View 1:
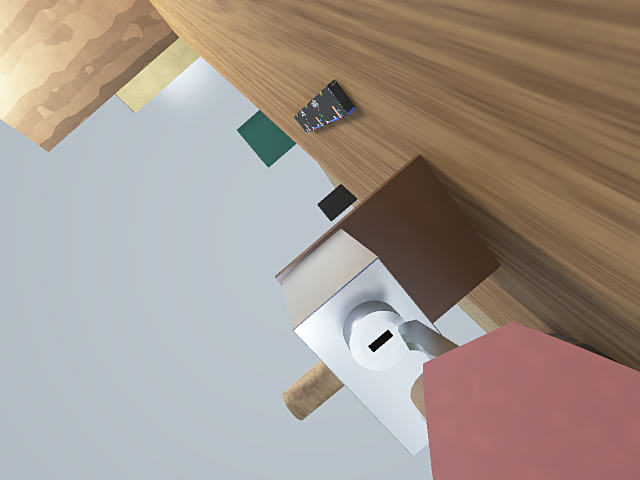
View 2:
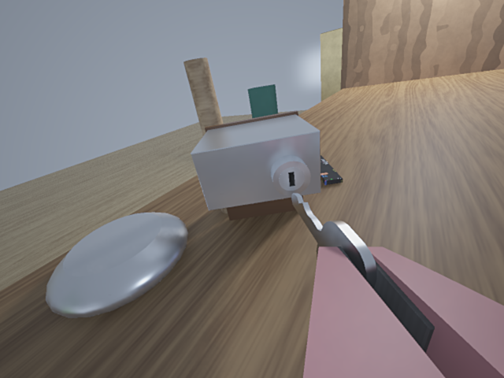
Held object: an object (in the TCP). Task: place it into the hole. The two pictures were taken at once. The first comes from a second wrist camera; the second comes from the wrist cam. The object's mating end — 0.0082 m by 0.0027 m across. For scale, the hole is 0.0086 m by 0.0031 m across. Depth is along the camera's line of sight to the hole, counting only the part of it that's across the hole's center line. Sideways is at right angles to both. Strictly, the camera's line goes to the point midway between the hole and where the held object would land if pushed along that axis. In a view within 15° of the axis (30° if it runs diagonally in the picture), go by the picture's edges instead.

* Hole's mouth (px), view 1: (380, 341)
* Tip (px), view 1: (404, 327)
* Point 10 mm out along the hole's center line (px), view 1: (391, 355)
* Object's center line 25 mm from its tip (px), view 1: (437, 351)
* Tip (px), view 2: (294, 195)
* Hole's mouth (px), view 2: (291, 179)
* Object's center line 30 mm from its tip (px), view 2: (319, 232)
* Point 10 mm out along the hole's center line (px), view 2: (295, 187)
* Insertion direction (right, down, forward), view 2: [-0.03, -0.47, 0.88]
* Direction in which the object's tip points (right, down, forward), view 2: [-0.20, -0.50, 0.84]
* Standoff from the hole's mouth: 2.8 mm
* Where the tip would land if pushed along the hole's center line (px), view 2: (292, 192)
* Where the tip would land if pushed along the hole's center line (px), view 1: (400, 323)
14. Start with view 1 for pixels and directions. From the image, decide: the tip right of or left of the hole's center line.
Right
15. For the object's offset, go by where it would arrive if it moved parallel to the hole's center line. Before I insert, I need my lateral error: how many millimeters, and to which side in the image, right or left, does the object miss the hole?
8.6 mm, right
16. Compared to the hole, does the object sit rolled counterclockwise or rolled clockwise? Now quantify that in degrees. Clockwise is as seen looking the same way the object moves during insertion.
Clockwise, 11.4 degrees
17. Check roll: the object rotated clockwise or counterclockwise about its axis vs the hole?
Clockwise
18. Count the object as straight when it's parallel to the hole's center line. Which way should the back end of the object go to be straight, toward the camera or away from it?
Away from the camera, by 9.3°.
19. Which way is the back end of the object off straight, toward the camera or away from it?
Toward the camera, by 9.3°.
